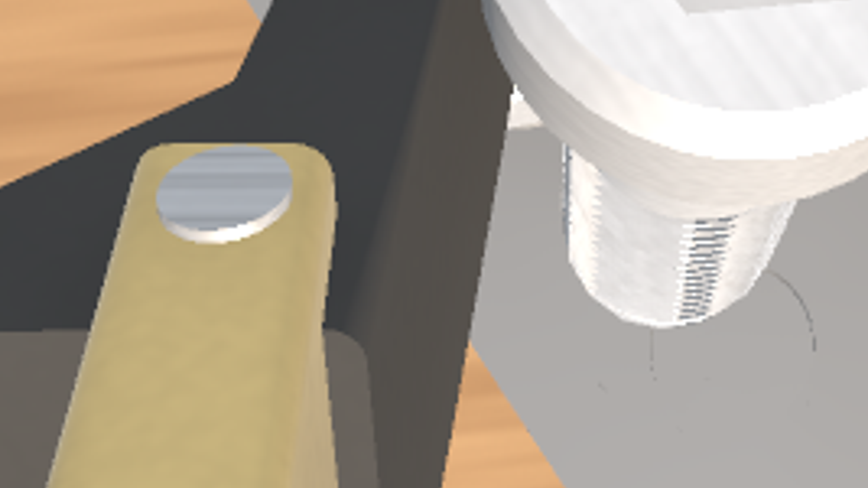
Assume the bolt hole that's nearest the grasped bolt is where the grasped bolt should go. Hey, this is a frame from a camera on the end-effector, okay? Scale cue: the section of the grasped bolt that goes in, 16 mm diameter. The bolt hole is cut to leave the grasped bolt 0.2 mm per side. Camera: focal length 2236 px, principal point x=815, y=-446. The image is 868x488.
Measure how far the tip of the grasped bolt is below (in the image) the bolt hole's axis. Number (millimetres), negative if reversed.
-0.5
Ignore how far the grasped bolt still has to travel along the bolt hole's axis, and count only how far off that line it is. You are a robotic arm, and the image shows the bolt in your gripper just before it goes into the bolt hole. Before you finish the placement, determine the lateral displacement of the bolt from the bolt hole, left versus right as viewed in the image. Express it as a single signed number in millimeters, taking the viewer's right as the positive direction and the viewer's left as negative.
-3.4 mm
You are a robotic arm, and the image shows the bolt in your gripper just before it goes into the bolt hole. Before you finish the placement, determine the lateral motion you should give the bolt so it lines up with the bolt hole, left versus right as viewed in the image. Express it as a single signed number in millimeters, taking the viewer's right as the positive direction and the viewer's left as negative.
+3.4 mm
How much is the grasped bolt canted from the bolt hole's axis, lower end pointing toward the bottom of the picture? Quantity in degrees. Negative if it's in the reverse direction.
+1
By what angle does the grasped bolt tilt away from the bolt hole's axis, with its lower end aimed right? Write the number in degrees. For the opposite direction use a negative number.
-5
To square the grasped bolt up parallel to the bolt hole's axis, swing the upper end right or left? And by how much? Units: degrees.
5° left
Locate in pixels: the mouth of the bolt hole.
x=731, y=344
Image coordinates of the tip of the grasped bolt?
x=668, y=217
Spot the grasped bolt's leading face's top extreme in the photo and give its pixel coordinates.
x=671, y=119
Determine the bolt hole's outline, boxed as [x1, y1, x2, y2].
[649, 260, 813, 432]
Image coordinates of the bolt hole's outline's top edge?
x=733, y=260
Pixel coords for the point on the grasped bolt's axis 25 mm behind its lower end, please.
x=688, y=136
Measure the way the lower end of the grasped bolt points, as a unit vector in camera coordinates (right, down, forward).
[-0.11, 0.47, 0.88]
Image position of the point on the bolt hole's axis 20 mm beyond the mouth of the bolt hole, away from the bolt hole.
x=727, y=315
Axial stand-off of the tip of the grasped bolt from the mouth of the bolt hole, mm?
Can't tell exactly when looking along the axis: probably 54 to 78 mm. A side view would help.
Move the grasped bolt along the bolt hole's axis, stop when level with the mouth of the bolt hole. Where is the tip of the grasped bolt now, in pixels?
x=697, y=339
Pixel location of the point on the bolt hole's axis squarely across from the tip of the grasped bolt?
x=714, y=224
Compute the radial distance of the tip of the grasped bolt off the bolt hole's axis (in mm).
3.4
